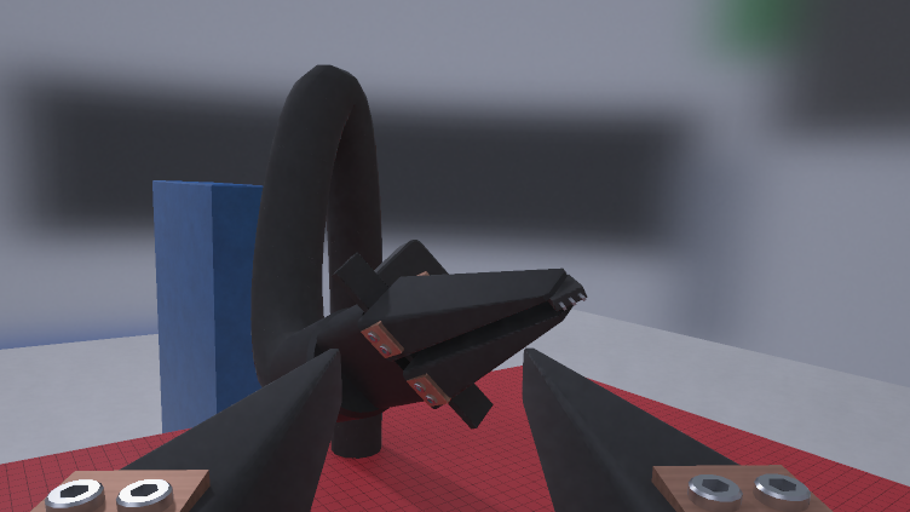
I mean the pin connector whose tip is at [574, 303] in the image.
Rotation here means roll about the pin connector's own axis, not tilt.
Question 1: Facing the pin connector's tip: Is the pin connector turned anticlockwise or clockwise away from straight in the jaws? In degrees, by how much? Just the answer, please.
Clockwise, 14°
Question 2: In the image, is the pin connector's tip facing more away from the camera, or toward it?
Toward
